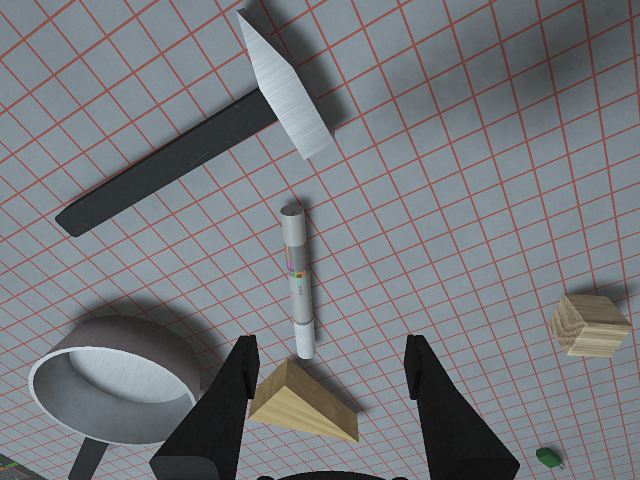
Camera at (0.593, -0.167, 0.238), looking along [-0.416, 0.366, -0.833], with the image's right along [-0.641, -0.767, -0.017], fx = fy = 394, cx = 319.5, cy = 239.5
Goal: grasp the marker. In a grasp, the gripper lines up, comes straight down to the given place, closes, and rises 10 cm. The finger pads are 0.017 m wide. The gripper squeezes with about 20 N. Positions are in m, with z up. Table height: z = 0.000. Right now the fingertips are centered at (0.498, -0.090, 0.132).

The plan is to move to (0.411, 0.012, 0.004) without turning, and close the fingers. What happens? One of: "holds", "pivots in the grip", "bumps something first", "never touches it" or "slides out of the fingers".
holds

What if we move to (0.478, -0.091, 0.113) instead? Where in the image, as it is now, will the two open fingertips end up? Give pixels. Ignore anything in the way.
(296, 340) and (424, 339)

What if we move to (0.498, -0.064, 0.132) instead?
(213, 375) and (351, 375)

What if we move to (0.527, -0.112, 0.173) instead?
(215, 376) and (440, 376)

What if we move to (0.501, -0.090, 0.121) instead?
(258, 324) and (397, 324)
